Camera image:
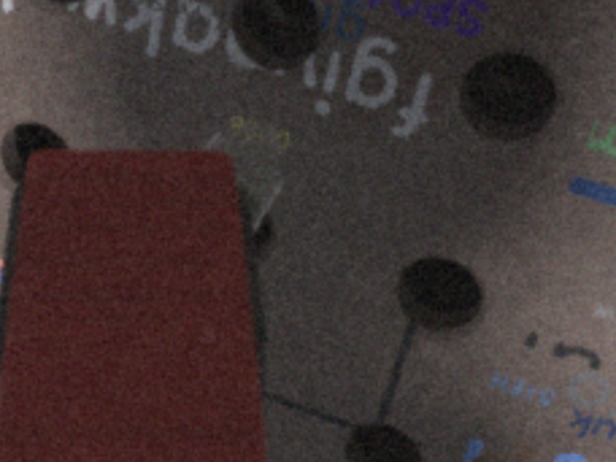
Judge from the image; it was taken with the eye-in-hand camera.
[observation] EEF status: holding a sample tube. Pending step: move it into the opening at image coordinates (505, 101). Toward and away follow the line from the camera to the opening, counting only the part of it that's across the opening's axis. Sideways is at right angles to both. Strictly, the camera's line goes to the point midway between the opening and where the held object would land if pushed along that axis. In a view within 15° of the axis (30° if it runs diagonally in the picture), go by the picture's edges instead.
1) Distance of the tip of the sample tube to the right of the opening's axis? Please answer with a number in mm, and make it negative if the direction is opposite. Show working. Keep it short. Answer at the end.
Tip at (266, 131), opening at (505, 101)
Gap along the axis ≈ 6.6 mm
Pushed straight in, it lands at (283, 107)
Its miss has a component of 190.3 px to the left
Scale that way ≈ 9.0 px/mm
Offset = 190.3 / 9.0 = 21.1 mm
Answer: -21.1
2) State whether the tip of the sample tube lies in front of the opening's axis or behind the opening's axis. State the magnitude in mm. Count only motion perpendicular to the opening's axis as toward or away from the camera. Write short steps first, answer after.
Tip at (266, 131), opening at (505, 101)
Gap along the axis ≈ 6.6 mm
Pushed straight in, it lands at (283, 107)
Its miss has a component of 111.9 px away from the viewer
Scale that way ≈ 8.32 px/mm
Offset = 111.9 / 8.32 = 13.4 mm
Answer: behind, 13.4 mm
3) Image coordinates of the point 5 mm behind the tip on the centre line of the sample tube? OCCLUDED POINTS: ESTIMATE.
(252, 153)
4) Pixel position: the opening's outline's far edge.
(481, 138)
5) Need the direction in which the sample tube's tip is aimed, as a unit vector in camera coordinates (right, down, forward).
[0.36, -0.61, 0.71]
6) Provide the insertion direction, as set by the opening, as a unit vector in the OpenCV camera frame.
[0.36, -0.57, 0.73]
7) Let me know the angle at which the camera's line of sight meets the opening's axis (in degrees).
25°
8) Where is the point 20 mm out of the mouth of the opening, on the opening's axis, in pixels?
(469, 185)
